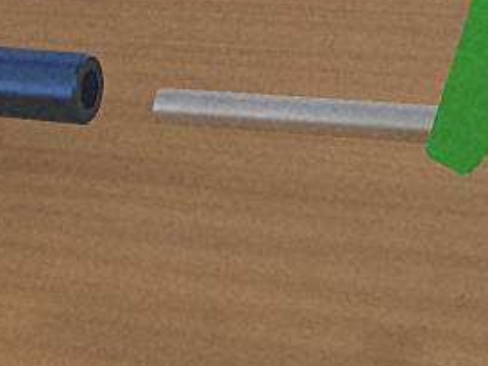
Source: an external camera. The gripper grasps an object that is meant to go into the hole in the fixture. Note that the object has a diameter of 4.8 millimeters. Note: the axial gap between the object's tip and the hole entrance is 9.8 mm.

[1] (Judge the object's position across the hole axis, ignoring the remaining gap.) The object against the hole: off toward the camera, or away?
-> away
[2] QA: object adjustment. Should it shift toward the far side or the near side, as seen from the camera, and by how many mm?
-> Near side, 2 mm
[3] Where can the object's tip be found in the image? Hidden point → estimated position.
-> (160, 105)
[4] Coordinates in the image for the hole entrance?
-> (89, 89)
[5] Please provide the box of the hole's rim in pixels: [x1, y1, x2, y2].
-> [80, 68, 98, 109]
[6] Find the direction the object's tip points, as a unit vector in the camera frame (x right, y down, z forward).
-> [-0.87, -0.10, 0.49]
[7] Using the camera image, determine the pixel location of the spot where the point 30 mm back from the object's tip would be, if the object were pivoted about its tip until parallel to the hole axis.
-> (384, 125)
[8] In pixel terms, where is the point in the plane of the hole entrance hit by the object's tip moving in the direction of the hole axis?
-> (93, 99)
